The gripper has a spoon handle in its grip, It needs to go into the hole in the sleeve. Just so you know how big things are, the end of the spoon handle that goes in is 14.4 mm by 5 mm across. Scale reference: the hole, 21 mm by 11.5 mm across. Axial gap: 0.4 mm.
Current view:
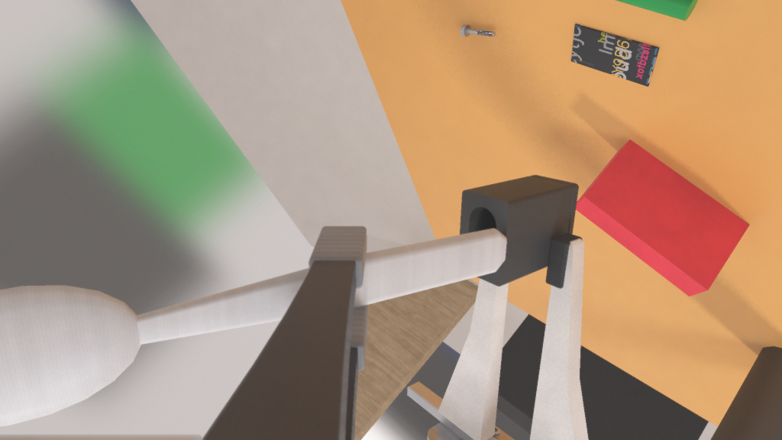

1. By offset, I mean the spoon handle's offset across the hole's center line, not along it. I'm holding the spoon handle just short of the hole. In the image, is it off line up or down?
down

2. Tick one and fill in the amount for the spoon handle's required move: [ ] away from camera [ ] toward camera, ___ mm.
Away from camera, 8 mm

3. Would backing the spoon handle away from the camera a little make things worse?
No

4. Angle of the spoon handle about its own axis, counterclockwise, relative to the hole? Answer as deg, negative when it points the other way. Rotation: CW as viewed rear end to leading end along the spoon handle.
1

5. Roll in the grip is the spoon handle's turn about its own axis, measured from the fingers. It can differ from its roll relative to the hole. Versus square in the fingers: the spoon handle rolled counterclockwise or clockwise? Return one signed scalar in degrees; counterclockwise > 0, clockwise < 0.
1

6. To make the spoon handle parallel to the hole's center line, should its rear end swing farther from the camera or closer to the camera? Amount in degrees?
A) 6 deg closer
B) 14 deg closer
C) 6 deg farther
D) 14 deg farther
A

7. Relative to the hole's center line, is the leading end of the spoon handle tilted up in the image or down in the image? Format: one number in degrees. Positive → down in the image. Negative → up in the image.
5

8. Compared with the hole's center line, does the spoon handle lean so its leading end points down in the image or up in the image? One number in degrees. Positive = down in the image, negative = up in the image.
5
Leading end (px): (502,248)
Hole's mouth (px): (481,237)
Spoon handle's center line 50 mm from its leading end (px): (364,279)
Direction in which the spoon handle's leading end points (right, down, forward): [0.85, -0.13, 0.51]
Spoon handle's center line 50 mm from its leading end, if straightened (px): (377,291)
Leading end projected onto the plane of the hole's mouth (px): (503,248)
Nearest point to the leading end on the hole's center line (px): (480,238)
